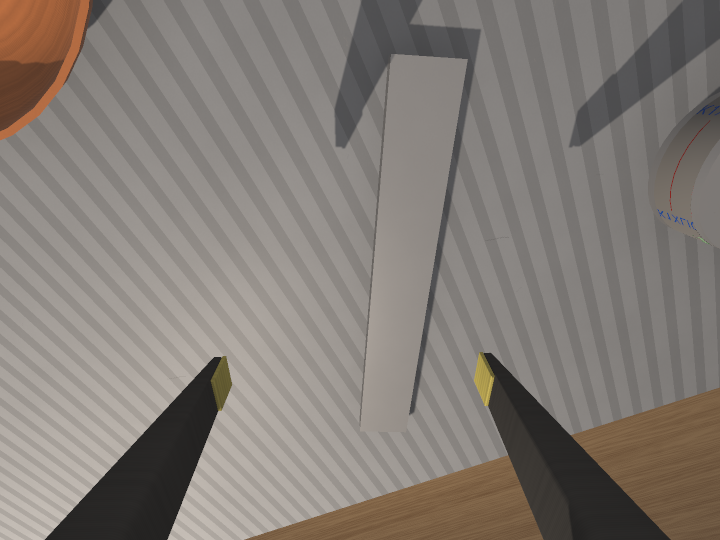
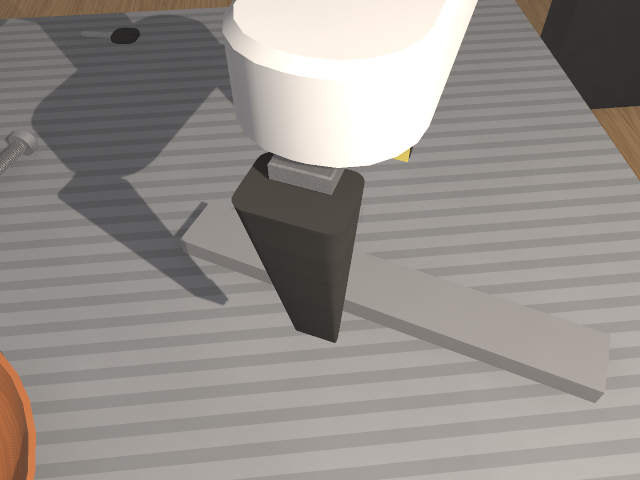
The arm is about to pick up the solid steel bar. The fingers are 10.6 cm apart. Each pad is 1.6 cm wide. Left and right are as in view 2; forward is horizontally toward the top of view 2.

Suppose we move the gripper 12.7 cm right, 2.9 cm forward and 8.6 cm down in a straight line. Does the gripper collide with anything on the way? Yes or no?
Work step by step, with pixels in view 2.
Path of the gripper's tip: (360, 232) to (560, 287)
Height above the table: 9.0 cm to 0.4 cm
After 13.9 cm, a finger hits the solid steel bar at (548, 364).
Answer: Yes
